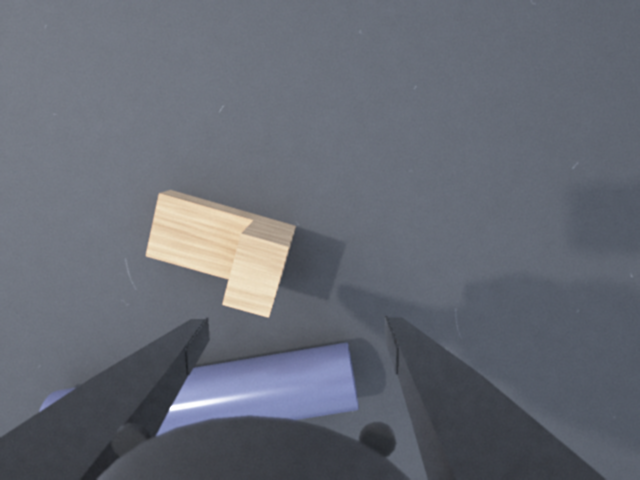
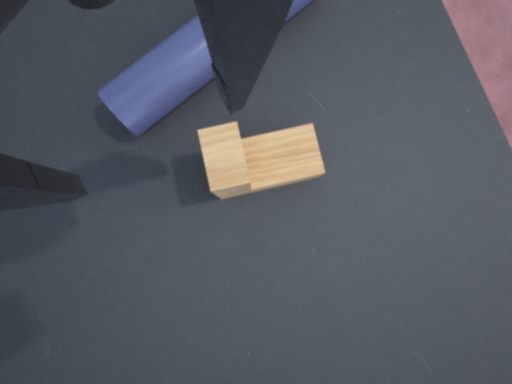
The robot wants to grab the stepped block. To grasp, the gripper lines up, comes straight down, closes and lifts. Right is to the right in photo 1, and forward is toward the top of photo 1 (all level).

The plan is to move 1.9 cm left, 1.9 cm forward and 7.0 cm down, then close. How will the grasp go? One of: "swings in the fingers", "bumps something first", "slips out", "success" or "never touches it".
success
